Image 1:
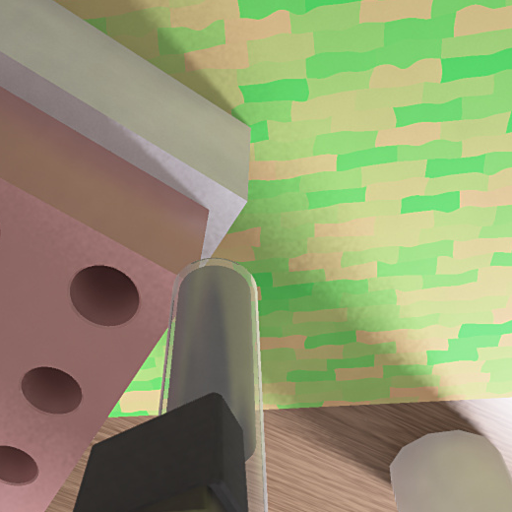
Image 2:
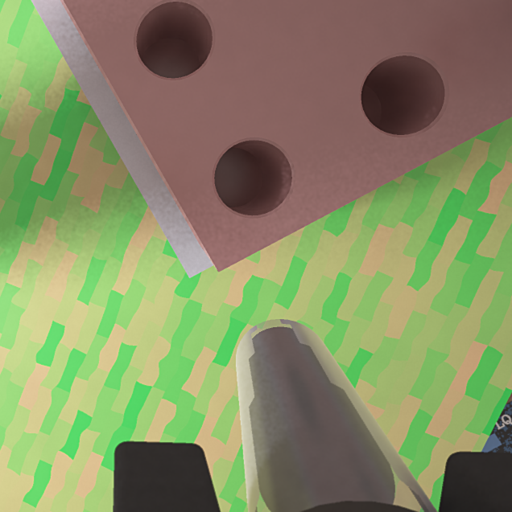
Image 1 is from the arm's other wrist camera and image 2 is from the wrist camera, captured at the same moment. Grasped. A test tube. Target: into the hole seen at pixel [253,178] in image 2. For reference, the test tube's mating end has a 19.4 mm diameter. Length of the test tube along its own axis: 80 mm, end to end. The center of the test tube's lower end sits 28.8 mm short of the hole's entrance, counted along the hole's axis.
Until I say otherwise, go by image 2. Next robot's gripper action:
Swing the test tube's back end 8 deg to the right, pivoting on its leading end. Move the test tube 0.9 mm to the left and 40.0 mm toward the top of the picture. Then guide it straight in.
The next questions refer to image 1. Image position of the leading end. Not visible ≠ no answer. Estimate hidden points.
(214, 290)
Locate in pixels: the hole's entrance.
(104, 298)
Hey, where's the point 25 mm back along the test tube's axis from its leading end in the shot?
(212, 367)
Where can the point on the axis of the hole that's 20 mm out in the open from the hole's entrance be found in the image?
(88, 336)
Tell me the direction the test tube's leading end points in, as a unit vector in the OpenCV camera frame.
[0.04, -0.71, 0.70]
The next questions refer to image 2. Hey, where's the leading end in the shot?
(281, 361)
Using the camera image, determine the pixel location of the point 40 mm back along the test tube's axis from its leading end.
(317, 462)
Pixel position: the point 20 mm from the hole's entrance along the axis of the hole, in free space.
(271, 178)
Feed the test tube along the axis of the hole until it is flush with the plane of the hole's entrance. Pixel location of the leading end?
(253, 321)
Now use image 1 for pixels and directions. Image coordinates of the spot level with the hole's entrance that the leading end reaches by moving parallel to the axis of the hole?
(221, 236)
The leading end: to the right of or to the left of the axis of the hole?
right
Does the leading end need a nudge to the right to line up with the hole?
no
